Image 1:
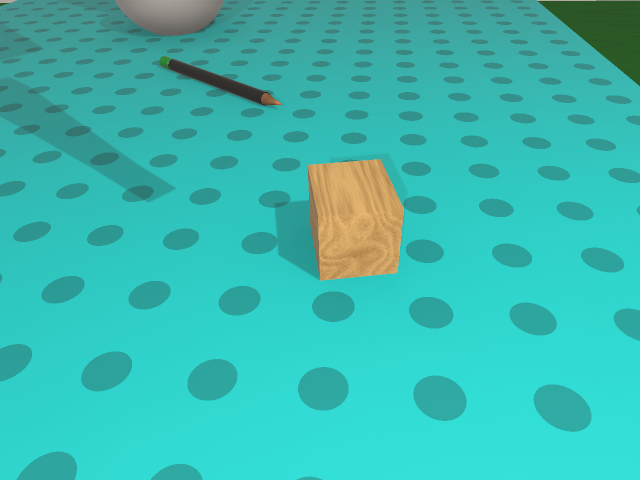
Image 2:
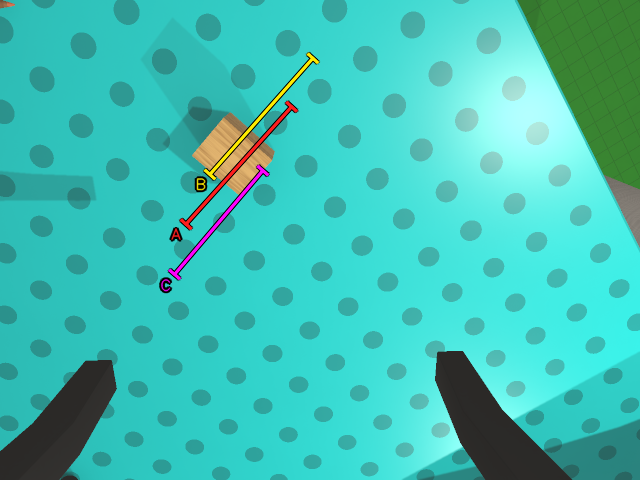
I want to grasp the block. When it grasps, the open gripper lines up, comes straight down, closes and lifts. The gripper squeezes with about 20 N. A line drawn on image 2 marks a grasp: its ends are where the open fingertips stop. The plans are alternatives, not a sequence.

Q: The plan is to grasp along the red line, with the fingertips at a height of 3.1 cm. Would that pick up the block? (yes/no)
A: no

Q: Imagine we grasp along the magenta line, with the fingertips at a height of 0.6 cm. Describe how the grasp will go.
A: A finger hits the block on the way in.
